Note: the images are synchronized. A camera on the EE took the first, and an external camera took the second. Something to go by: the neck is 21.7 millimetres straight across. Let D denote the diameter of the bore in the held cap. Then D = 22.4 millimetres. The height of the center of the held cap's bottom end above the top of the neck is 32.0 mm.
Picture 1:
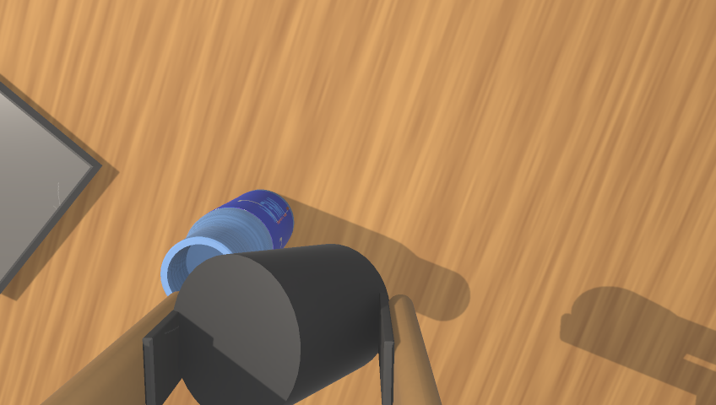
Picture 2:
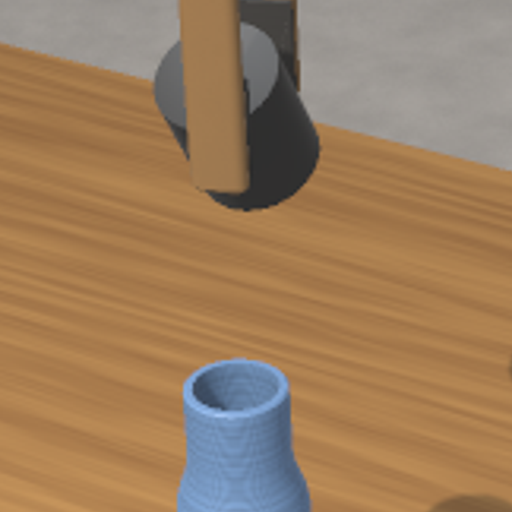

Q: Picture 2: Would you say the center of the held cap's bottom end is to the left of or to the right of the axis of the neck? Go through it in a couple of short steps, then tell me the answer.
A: Leading end at [259, 158], neck at [235, 386]
Gap along the axis ≈ 32.0 mm
Pushed straight on, it lands at [267, 290]
Its miss has a component of 37.1 px right
Scale that way ≈ 4.83 px/mm
Offset = 37.1 / 4.83 = 7.7 mm
Answer: right
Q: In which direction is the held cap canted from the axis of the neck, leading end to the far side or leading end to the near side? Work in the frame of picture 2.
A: far side
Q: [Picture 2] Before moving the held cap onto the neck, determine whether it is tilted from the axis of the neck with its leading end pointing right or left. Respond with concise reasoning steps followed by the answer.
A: Leading end at [259, 158]
10 mm back along its center line: [245, 131]
If it were straight, that would be at [257, 115]
The difference has a component of 12.8 px left
At about 4.9 px/mm, that's 12.8 / 4.9 = 2.6 mm
Its back end leans asin(2.6 / 10) = 15° that way, so its leading end points right
Answer: right
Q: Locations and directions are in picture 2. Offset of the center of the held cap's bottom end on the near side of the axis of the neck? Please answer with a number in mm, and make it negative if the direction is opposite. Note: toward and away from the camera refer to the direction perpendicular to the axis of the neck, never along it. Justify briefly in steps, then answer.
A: Picture 2: leading end at [259, 158], neck at [235, 386]
Picture 1: leading end at [333, 307], neck at [200, 276]
Let g be the gap along the axis, d the offset away from picture 2's camera, and s the offset to the right in picture 2
s ≈ 7.7 mm
In picture 2 it looks 46.9 mm out along the axis: 0.84 g + 0.54 d = 46.9
In picture 1 it looks -14.7 mm out along the axis: 0.4 g - 0.83 d + 0.4 s = -14.7
Solving: g = 32.1 mm, d = 36.9 mm
Answer: -36.9
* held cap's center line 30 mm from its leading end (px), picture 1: [232, 338]
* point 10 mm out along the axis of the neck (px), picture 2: [233, 345]
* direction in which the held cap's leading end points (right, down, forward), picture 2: [0.35, 0.48, 0.80]
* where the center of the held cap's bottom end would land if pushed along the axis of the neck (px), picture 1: [340, 266]
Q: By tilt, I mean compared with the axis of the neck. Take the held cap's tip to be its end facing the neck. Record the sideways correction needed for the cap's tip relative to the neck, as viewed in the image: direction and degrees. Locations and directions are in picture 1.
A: Left, 28°
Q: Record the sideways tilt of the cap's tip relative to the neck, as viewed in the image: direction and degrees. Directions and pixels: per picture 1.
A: Right, 28°
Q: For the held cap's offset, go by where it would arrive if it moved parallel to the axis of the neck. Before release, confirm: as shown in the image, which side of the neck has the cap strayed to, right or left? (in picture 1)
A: Right
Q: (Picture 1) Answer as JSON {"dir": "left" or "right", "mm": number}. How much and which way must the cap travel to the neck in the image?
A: {"dir": "left", "mm": 37.5}
